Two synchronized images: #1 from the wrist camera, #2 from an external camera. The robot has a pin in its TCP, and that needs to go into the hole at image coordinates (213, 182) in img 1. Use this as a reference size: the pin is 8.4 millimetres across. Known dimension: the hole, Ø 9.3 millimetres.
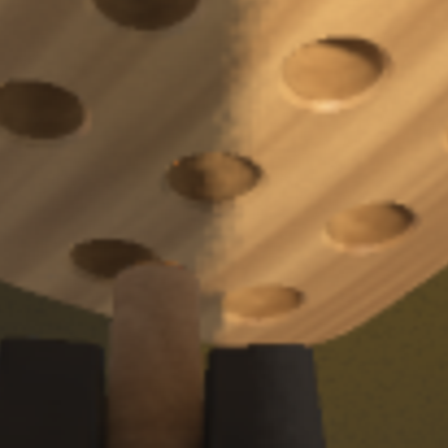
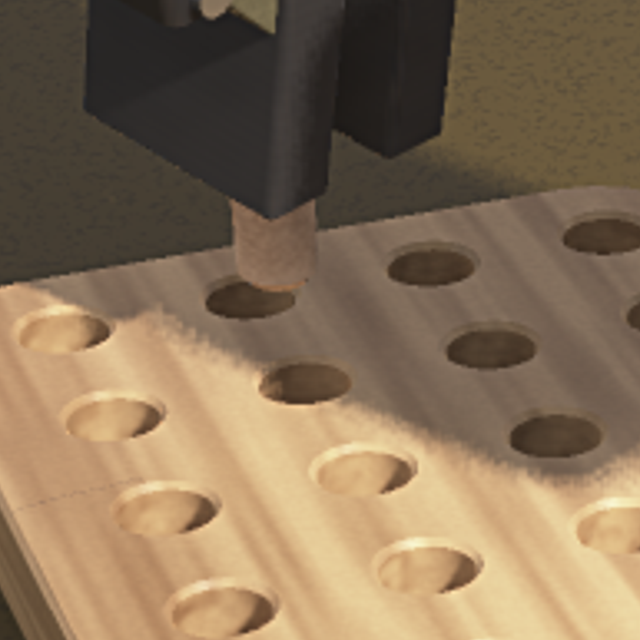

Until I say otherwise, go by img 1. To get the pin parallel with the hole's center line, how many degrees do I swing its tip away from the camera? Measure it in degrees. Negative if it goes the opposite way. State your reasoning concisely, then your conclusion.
If it were straight, the pin would be seen about 59° from end-on
It's seen about 59° from end-on
Its back end leans 59 - 59 = 0°
Answer: 0

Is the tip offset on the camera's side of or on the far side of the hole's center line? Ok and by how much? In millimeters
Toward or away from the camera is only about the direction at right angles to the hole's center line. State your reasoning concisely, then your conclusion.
Img 1: tip at (157, 274), hole at (213, 182)
Img 2: tip at (279, 278), hole at (304, 379)
Let g be the gap along the axis, d the offset away from img 1's camera, and s the offset to the right in img 1
s ≈ -5.5 mm
In img 1 it looks 10.0 mm out along the axis: 0.81 g + 0.59 d + 0.02 s = 10.0
In img 2 it looks -1.8 mm across the axis (right is positive): -0.73 d - 0.68 s = -1.8
Solving: g = 7.0 mm, d = 7.6 mm
Answer: 7.6 mm to the far side

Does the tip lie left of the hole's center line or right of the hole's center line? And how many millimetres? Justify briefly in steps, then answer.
Tip at (157, 274), hole at (213, 182)
Gap along the axis ≈ 6.9 mm
Pushed straight in, it lands at (158, 221)
Its miss has a component of 54.5 px left
Scale that way ≈ 9.96 px/mm
Offset = 54.5 / 9.96 = 5.5 mm
Answer: 5.5 mm left

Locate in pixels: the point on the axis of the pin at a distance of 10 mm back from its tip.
(155, 355)

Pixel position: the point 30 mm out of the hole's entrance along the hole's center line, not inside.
(219, 443)

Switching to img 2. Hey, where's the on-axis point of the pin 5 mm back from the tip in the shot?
(275, 234)

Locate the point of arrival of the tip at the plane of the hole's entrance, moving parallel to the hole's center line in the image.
(283, 338)
